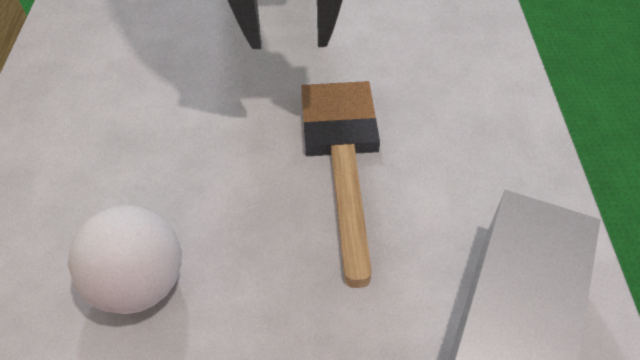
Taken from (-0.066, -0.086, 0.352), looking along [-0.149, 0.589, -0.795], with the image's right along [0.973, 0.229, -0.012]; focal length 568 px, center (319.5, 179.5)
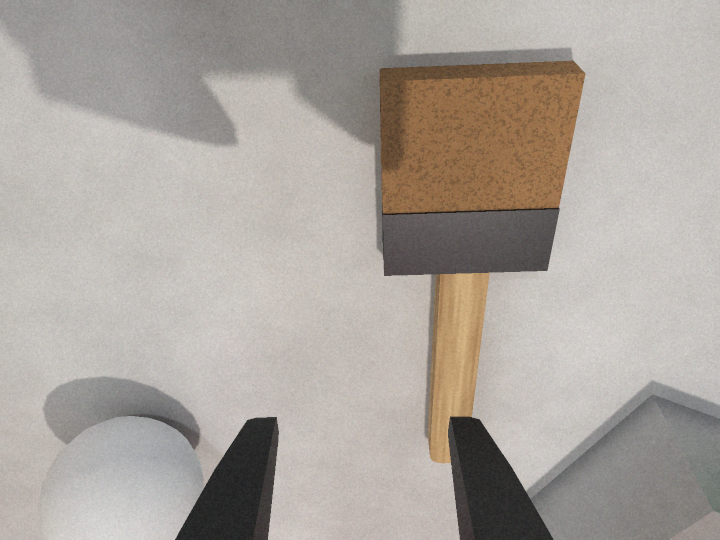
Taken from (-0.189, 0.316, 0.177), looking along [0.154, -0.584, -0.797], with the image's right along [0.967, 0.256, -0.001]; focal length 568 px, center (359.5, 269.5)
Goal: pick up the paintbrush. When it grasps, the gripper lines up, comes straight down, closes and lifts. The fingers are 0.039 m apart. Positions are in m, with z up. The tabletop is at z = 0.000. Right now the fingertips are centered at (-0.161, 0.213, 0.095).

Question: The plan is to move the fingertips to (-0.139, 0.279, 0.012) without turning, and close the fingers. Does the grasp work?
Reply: No.

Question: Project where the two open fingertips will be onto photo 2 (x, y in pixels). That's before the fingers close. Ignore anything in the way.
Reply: (431, 53) and (569, 53)

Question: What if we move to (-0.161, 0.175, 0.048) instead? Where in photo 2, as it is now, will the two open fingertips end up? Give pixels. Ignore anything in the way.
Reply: (274, 377) and (391, 377)

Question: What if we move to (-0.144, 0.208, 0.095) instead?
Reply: (343, 448) and (507, 448)

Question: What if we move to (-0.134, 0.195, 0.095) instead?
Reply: (369, 485) and (523, 485)
